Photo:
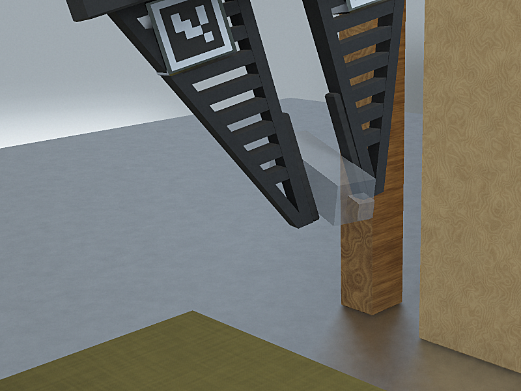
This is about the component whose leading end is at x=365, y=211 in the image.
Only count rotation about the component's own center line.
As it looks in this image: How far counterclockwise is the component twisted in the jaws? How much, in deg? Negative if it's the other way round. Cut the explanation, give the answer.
-13.7
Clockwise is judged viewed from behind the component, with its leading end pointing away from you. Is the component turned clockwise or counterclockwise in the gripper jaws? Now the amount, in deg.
13.7° counterclockwise
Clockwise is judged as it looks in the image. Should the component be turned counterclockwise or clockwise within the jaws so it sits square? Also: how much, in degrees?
13.7° counterclockwise
